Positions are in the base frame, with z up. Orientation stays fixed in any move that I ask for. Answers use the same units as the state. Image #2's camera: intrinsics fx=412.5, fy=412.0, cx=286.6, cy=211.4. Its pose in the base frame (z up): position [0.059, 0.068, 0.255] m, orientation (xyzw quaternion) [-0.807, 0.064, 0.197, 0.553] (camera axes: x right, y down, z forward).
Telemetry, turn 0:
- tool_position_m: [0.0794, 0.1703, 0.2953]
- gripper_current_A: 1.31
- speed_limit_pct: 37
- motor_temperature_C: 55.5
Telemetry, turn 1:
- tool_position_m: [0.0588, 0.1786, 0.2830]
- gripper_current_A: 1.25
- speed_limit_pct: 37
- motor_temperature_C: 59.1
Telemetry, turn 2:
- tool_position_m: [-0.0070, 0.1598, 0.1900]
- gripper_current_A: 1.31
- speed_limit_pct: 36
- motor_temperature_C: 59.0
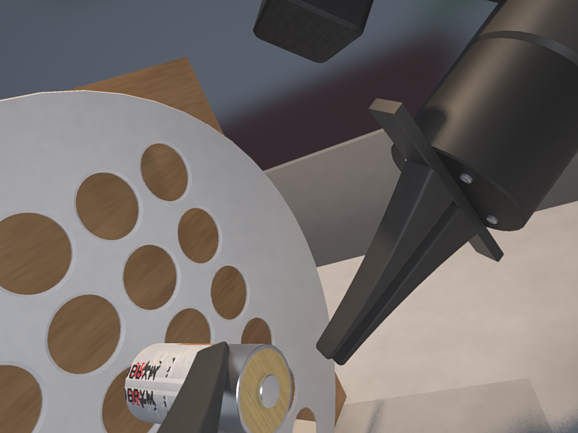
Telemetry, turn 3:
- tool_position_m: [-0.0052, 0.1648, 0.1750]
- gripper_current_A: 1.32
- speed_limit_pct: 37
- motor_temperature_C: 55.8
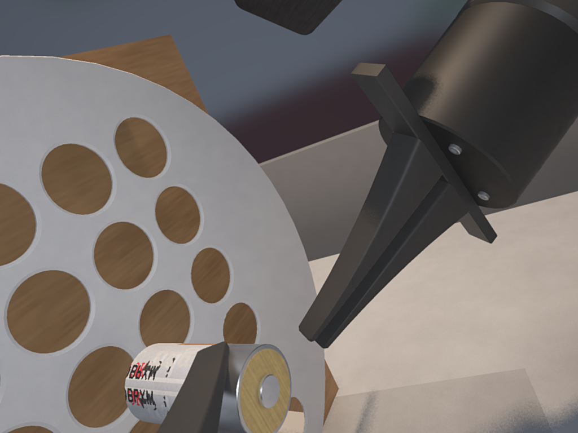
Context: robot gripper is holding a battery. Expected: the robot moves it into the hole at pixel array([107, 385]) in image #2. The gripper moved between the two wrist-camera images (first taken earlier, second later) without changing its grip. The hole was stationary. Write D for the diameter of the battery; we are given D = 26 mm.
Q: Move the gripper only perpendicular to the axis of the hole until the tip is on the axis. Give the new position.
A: [-0.0068, 0.1603, 0.1760]
